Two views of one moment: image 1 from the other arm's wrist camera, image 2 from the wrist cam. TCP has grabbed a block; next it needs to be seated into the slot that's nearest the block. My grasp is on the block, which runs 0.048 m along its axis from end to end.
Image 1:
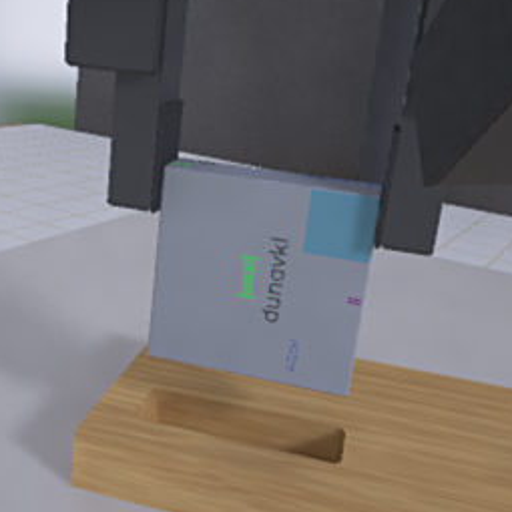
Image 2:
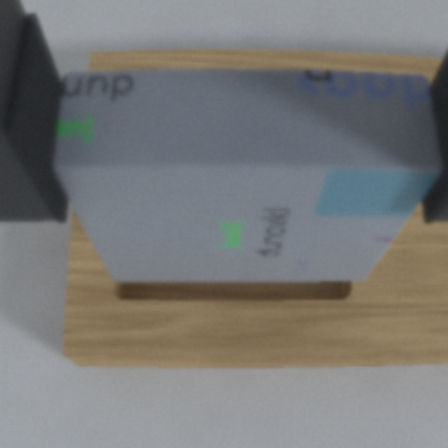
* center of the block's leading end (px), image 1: (249, 363)
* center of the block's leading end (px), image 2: (238, 245)
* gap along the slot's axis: 0.018 m
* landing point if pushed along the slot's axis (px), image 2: (236, 273)
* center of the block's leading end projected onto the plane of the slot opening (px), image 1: (240, 429)
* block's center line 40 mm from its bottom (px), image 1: (269, 209)
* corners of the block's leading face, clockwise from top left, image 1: (163, 334), (351, 372), (347, 397), (146, 355)
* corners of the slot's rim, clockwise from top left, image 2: (117, 221), (347, 221), (352, 300), (112, 300)
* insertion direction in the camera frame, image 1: [-0.09, 0.96, 0.27]
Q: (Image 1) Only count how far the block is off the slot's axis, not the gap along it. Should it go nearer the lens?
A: No
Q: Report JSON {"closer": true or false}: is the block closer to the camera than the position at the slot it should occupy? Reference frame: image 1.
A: {"closer": true}
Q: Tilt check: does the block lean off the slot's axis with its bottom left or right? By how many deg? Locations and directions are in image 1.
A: 0°
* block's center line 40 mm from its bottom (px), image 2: (246, 145)
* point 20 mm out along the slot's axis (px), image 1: (249, 352)
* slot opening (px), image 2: (232, 259)
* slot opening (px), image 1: (239, 422)
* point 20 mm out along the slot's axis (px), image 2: (234, 226)
